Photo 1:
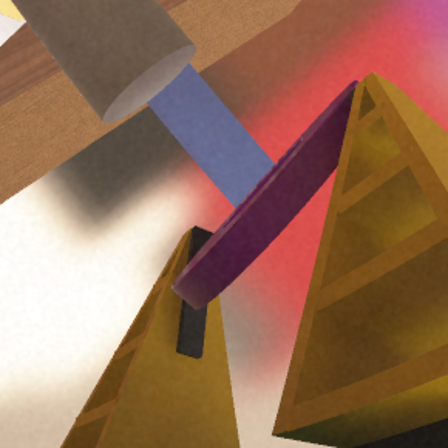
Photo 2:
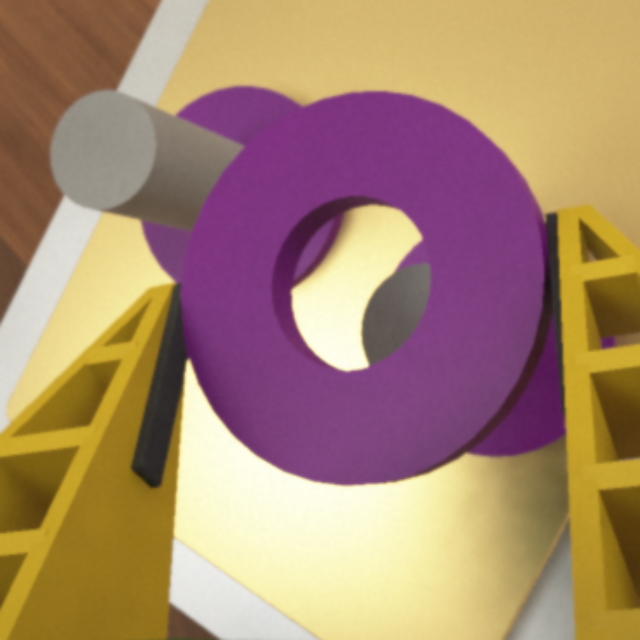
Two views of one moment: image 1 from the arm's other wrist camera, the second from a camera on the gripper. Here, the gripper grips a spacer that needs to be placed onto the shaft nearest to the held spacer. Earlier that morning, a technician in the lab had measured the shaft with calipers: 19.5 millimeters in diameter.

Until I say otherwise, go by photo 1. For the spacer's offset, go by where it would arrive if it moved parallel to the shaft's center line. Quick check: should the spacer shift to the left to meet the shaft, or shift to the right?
It should shift to the left.
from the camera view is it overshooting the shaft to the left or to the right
to the right
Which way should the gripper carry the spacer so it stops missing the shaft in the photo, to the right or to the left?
It should carry it to the left.
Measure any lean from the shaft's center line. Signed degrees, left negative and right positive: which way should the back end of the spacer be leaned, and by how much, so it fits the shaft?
-7.8°
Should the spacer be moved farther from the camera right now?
No
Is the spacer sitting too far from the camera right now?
Yes
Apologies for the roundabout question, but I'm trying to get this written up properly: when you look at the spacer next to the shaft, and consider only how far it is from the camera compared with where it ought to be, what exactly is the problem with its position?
It's too far from the camera
